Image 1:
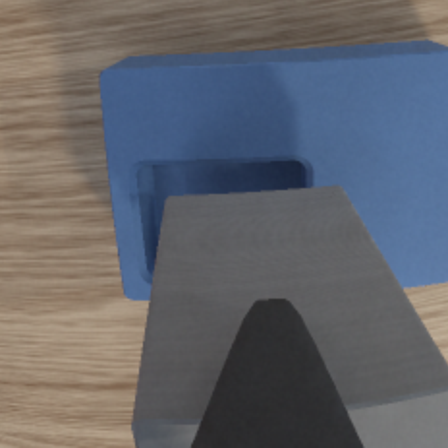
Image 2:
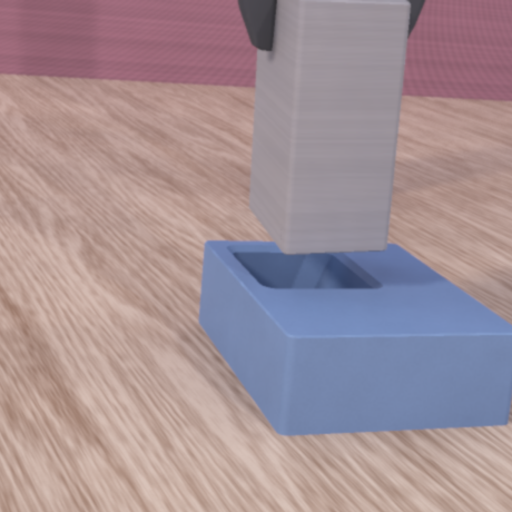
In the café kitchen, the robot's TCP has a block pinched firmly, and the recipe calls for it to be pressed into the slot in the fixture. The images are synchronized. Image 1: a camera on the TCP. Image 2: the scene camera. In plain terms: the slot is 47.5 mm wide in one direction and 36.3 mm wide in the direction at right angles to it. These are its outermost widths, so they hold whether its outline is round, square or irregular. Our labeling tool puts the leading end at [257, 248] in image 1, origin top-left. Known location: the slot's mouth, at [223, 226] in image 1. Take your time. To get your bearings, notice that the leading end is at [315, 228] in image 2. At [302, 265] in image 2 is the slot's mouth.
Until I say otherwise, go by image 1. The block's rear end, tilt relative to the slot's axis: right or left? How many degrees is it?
Right, 6 degrees
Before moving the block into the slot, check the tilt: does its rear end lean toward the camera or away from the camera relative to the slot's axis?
Away
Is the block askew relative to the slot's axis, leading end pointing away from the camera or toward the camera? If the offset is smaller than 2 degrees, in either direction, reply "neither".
Toward
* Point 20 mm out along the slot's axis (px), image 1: [217, 258]
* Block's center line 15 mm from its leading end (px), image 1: [262, 279]
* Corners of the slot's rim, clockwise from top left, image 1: [133, 167], [306, 161], [309, 277], [146, 280]
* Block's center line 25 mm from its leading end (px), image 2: [321, 152]
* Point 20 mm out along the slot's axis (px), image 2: [308, 206]
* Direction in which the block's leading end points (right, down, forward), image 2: [-0.09, 0.93, 0.35]
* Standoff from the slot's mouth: 15.0 mm
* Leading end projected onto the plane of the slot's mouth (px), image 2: [311, 274]
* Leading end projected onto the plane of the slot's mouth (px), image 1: [257, 225]
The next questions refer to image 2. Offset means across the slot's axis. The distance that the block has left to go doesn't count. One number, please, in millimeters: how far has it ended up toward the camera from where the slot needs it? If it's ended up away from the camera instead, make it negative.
+9.2 mm
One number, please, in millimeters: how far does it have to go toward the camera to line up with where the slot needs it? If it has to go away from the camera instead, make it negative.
-9.2 mm
